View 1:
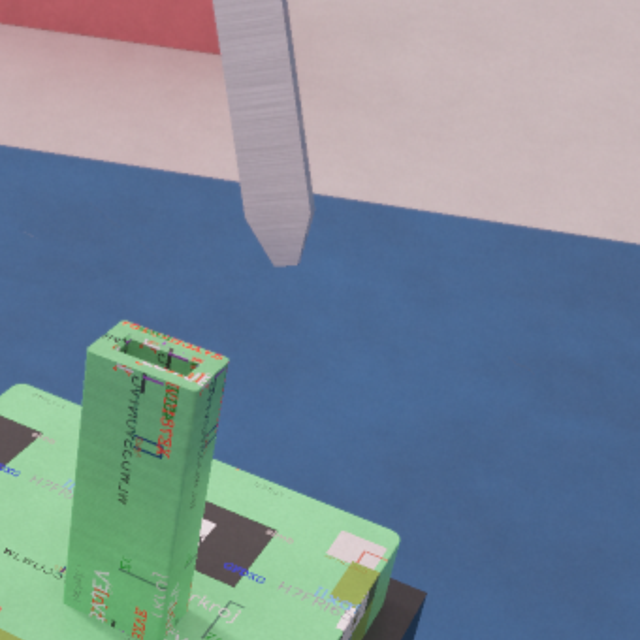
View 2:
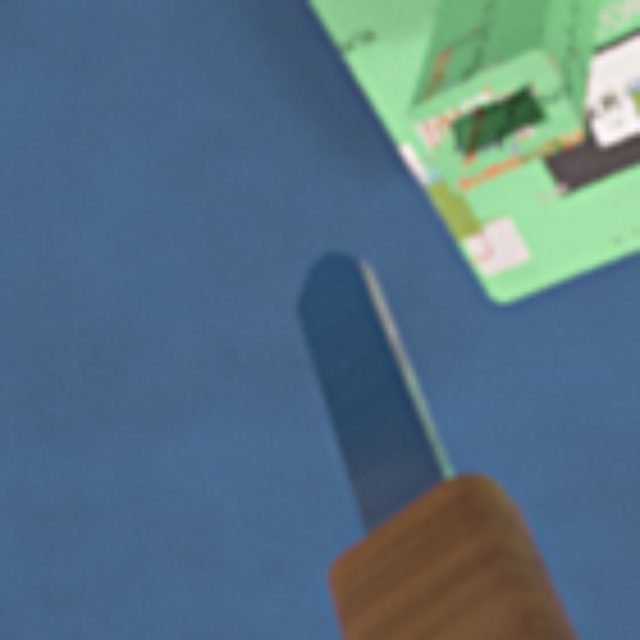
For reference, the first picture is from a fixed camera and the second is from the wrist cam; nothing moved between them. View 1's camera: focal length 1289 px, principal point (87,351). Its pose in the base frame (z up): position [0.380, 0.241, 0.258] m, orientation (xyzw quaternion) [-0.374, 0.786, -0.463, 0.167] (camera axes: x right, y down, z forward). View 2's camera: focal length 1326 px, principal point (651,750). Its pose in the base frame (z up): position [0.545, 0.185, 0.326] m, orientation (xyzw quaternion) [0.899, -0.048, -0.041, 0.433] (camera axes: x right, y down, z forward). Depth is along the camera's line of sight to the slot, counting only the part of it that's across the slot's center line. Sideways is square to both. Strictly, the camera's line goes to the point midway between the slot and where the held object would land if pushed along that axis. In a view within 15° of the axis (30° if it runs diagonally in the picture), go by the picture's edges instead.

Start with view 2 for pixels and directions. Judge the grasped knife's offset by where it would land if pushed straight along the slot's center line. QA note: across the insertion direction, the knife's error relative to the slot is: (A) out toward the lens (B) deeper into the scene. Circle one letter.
B
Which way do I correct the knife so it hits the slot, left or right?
right
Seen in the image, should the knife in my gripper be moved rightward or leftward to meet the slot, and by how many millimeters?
Rightward, 17 mm
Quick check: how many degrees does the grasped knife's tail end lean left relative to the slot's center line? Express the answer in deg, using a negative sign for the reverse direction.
-18
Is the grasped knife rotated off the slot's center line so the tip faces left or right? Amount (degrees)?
18° left
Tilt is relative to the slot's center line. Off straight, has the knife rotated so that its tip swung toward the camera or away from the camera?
Away from the camera
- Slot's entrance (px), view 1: (158,354)
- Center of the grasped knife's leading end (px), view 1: (287,264)
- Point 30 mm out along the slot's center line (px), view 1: (179,193)
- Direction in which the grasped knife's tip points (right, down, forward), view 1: [0.18, 0.94, 0.27]
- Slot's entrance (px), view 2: (495,124)
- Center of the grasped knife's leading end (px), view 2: (323,261)
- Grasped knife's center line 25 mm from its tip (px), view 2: (357,359)
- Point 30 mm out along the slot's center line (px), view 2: (470,242)
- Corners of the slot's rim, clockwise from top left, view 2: (444,125), (529,86), (547,123), (464,160)
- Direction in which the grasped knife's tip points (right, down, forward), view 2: [-0.32, -0.70, 0.64]
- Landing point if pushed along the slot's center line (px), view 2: (356,162)
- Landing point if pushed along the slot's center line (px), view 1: (261,404)
